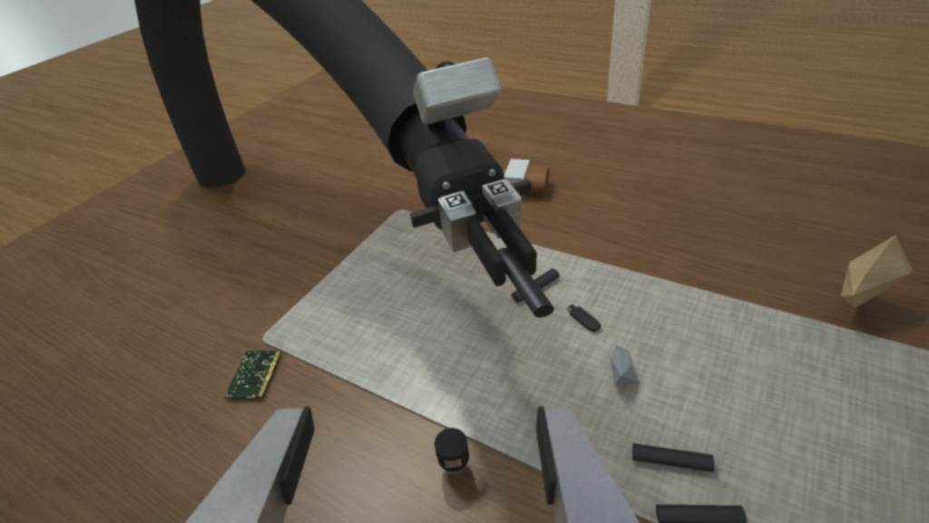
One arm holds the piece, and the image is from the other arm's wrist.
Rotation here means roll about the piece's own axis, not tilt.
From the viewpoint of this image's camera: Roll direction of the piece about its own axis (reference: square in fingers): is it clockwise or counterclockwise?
Clockwise

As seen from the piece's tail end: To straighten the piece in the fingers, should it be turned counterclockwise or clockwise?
Clockwise

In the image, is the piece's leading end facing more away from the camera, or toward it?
Toward

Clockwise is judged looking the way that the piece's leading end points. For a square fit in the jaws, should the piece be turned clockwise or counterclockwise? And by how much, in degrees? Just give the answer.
Clockwise, 18°
